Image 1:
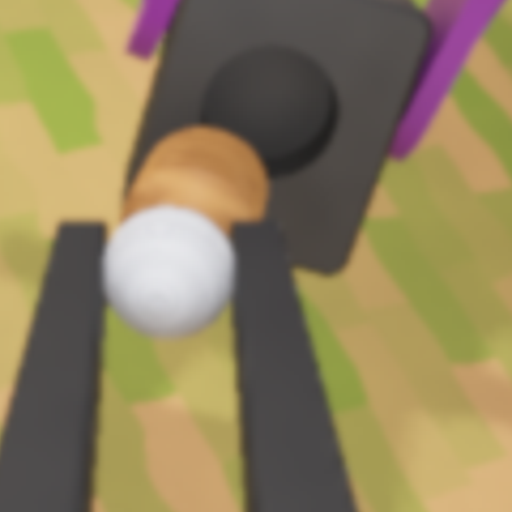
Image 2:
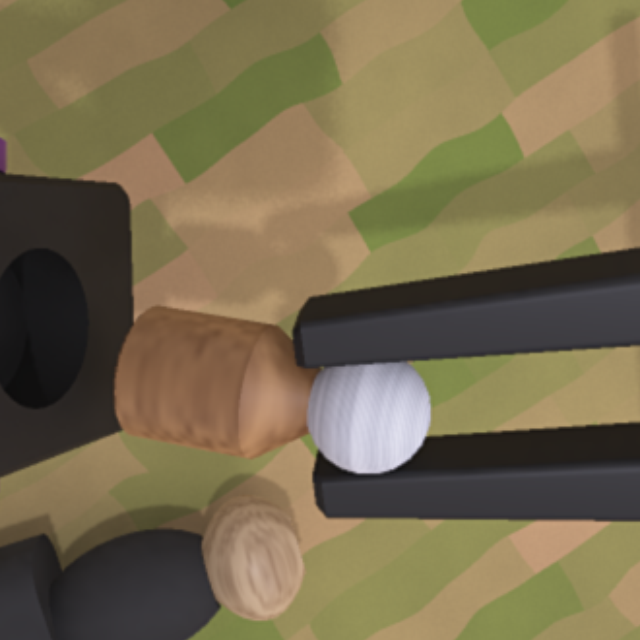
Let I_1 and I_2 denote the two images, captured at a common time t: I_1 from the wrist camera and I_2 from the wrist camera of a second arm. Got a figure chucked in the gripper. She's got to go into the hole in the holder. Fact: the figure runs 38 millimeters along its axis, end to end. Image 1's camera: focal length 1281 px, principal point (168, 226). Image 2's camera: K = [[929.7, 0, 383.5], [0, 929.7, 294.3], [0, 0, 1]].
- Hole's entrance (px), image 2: (42, 328)
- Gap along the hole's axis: 7 mm
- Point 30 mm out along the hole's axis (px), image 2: (274, 333)
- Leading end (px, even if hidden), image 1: (204, 187)
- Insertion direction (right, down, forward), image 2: [-0.96, -0.01, 0.28]
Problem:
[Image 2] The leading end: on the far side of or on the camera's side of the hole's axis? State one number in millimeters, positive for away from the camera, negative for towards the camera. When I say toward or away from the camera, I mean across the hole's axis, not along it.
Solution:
+11
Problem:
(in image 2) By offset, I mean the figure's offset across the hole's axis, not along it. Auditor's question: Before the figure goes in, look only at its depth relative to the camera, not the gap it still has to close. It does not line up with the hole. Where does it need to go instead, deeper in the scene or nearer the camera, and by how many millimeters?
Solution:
Nearer the camera, 11 mm
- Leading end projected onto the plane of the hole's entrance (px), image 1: (203, 170)
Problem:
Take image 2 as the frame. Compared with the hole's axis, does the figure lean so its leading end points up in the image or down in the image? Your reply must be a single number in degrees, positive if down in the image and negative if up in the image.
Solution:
-8
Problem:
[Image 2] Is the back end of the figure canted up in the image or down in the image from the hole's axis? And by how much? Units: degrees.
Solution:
8 degrees down
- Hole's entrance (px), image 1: (269, 113)
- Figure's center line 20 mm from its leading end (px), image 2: (291, 396)
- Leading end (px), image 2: (144, 370)
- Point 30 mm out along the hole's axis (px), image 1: (286, 181)
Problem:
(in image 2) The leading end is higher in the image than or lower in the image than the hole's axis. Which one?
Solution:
Lower
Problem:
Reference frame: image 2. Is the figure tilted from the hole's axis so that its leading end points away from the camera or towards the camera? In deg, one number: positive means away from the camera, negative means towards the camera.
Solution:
-5
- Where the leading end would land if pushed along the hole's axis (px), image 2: (94, 368)
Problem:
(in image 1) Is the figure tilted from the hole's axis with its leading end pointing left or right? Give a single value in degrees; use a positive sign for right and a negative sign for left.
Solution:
+9
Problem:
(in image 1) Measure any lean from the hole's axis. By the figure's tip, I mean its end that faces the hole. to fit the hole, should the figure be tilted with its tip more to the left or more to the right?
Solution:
left
